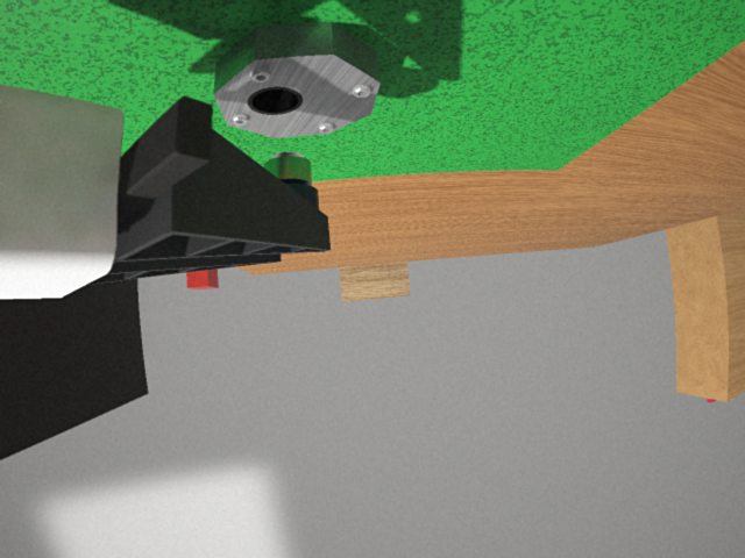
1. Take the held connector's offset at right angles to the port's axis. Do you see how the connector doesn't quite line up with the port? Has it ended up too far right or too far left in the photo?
It's ended up too far right.
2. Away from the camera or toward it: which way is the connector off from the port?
away
